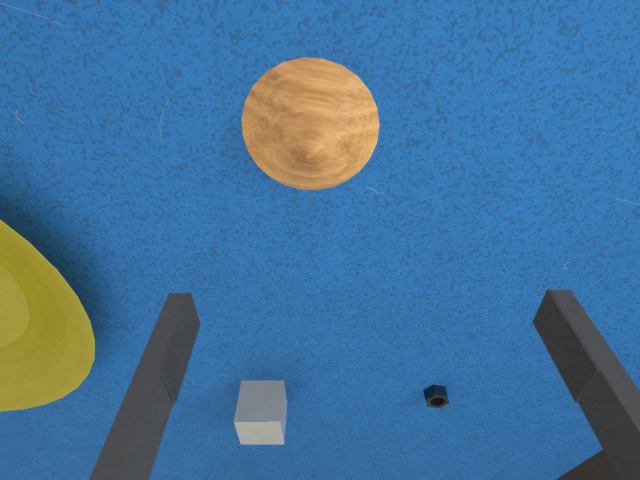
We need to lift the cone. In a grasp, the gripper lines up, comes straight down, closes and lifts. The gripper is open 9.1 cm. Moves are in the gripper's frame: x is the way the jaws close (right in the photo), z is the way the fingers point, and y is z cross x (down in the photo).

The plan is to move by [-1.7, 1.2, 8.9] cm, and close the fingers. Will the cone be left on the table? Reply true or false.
true

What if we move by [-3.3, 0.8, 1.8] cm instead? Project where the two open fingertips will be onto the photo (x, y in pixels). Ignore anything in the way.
[112, 285] and [400, 282]

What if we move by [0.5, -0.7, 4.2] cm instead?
[238, 201] and [508, 197]

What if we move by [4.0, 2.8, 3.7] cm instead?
[339, 286] and [581, 284]

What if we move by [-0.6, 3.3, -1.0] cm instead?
[191, 408] and [499, 407]
